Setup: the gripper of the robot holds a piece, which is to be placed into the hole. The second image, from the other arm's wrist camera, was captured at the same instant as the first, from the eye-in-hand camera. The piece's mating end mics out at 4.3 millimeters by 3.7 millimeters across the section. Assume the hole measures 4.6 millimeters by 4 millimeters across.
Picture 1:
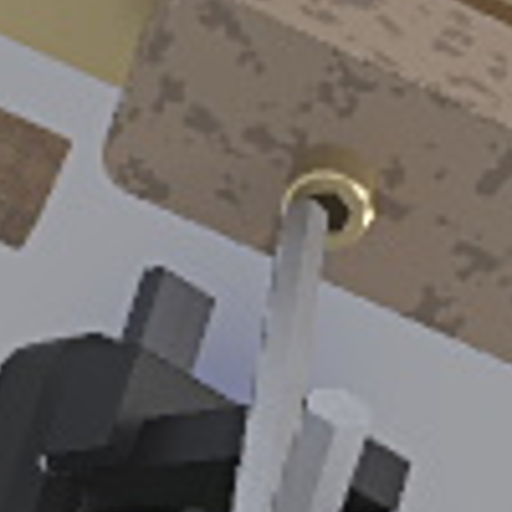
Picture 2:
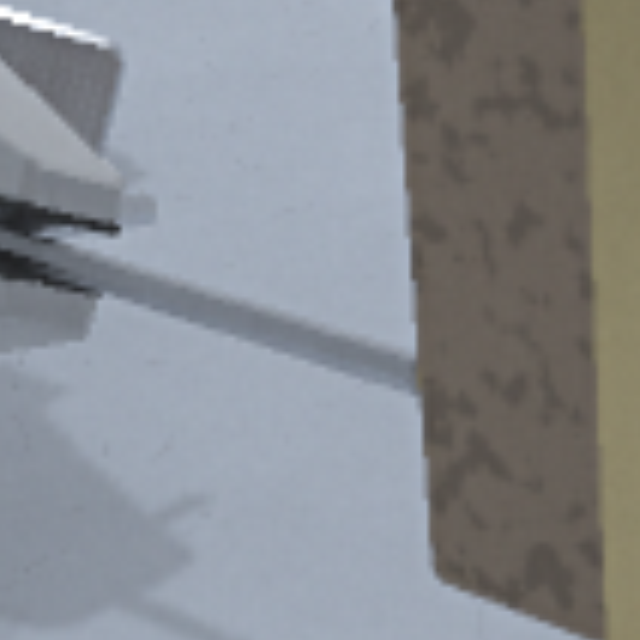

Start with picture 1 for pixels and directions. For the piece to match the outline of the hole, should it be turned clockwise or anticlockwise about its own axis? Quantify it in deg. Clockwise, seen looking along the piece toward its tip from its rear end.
Hard to tell from this view: probably between 13° clockwise and 16° anticlockwise. I'd look again from closer, or from another side.
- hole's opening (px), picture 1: [325, 213]
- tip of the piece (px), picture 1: [305, 218]
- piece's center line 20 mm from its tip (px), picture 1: [288, 327]
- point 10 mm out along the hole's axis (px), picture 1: [318, 265]
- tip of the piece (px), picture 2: [424, 377]
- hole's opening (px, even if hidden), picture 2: [440, 365]
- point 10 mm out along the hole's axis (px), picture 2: [370, 343]
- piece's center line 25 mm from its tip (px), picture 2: [258, 323]
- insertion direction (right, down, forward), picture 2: [0.70, 0.24, -0.67]
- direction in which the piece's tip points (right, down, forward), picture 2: [0.70, 0.24, -0.67]
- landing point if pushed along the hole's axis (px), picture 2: [440, 382]
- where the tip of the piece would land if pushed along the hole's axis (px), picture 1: [306, 207]

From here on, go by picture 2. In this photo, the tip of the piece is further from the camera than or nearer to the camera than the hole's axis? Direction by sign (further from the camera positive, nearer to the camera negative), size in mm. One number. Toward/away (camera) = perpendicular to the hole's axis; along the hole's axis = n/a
+0.7

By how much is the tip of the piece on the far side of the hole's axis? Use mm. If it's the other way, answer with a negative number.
+0.7
